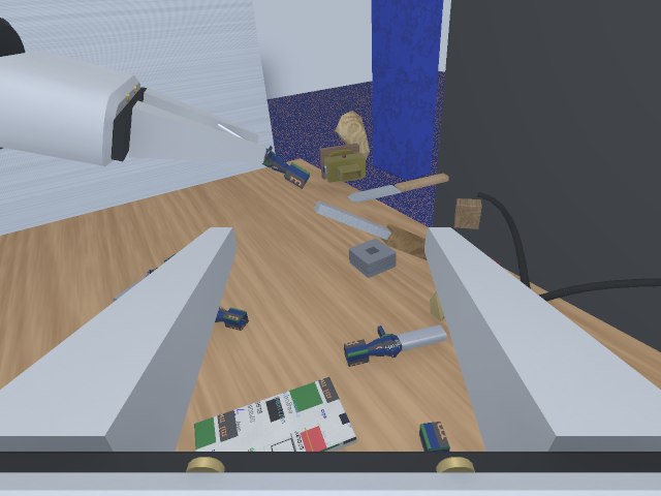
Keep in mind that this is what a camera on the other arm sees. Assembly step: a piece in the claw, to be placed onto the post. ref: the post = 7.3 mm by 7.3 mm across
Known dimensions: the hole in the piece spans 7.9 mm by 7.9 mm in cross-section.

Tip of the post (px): (317, 206)
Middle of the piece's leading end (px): (305, 181)
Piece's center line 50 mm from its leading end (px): (247, 146)
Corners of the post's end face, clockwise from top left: (318, 200), (321, 204), (316, 212), (314, 208)
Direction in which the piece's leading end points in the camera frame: [0.86, 0.51, 0.02]
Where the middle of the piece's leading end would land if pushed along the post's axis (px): (318, 186)
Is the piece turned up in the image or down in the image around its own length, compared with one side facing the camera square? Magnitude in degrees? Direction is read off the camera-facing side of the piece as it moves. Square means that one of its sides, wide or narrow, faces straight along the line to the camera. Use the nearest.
Hard to tell from this view: somewhere between 19° up and 11° down. I'd look again from closer, or from another side.
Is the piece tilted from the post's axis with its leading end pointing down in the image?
Yes
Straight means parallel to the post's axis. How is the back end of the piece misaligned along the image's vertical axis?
Tilted up
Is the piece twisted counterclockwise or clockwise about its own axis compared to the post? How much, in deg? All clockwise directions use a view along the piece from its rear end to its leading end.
Hard to tell from this view: probably between 15° counterclockwise and 45° counterclockwise. A closer look or another angle would help.
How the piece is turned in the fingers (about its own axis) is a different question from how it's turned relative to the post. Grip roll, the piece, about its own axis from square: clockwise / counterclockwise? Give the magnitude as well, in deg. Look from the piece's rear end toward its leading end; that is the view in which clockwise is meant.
Unclear from this view: probably between 13° counterclockwise and 43° counterclockwise. I'd look again from closer, or from another side.
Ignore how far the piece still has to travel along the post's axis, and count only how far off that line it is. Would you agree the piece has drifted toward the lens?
No
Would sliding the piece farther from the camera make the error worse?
Yes
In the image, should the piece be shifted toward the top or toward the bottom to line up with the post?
Toward the bottom
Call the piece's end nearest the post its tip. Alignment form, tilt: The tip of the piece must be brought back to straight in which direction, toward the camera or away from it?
The tip must be brought back 28° away from the camera.
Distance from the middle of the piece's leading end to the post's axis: 18.5 mm
